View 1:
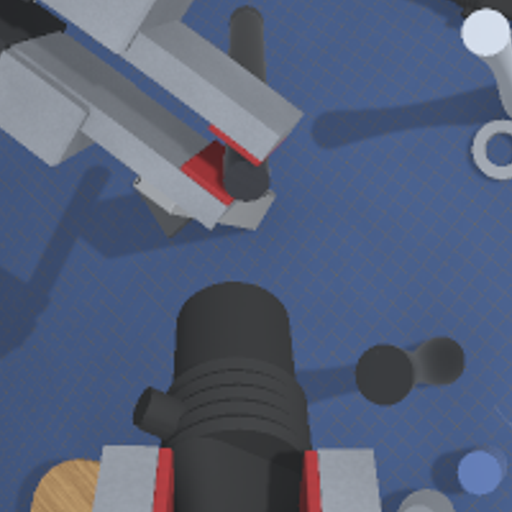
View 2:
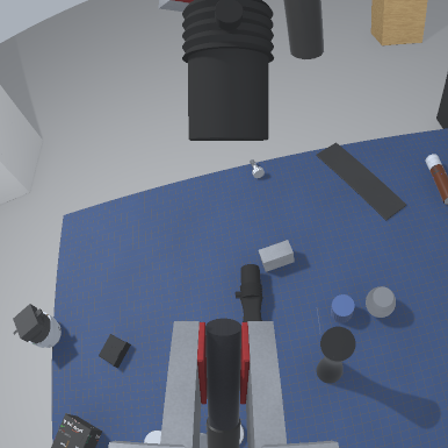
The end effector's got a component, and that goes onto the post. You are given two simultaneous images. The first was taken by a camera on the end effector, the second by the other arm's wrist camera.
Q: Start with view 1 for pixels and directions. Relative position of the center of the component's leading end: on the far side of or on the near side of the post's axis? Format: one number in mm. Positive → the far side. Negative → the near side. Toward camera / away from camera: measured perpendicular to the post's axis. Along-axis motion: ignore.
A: 0.0
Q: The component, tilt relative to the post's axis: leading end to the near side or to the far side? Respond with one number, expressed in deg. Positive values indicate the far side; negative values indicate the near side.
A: -1
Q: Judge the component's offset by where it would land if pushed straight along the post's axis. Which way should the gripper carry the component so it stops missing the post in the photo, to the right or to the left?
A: It should carry it to the right.
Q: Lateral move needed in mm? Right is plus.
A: 2.3 mm
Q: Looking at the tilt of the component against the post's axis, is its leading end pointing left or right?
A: left
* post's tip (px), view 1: (246, 181)
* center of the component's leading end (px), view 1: (232, 326)
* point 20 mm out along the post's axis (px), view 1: (246, 227)
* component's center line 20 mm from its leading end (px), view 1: (234, 407)
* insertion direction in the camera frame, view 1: [0.04, -0.63, 0.77]
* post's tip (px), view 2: (223, 326)
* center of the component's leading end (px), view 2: (228, 139)
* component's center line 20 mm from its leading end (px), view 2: (228, 61)
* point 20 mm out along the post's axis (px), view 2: (223, 261)
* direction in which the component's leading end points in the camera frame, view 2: [0.01, 0.95, 0.31]
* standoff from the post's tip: 52.5 mm
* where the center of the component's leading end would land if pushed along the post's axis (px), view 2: (227, 329)
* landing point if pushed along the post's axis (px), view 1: (236, 181)
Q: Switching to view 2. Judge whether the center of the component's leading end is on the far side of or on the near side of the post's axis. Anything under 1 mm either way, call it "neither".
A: near side
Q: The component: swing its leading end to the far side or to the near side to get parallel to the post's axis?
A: far side
